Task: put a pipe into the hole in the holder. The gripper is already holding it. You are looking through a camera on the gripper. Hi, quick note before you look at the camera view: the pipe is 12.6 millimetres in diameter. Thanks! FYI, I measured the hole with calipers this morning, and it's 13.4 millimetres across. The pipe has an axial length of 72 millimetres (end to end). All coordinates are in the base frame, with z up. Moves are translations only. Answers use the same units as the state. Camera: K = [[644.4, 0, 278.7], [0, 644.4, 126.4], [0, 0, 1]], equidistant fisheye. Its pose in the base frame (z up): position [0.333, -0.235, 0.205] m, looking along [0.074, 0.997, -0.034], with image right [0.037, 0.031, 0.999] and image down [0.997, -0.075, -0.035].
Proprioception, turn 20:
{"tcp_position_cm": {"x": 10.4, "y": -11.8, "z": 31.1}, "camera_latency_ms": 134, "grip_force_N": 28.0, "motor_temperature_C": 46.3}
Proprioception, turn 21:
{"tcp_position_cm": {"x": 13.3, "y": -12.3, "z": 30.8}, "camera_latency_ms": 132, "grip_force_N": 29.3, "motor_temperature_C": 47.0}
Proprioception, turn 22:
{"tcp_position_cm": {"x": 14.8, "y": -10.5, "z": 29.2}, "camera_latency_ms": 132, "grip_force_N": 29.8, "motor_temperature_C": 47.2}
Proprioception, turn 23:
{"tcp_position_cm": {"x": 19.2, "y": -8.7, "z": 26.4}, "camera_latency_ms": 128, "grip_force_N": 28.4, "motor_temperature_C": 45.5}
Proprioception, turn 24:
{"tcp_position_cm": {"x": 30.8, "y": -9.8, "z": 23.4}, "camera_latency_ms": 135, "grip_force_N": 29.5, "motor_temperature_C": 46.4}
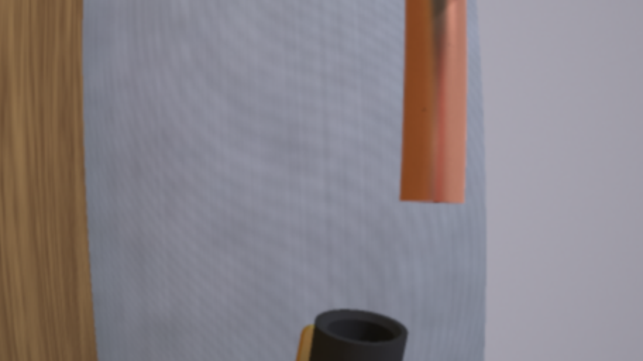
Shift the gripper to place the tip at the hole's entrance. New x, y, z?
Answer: {"x": 33.2, "y": -10.0, "z": 22.0}
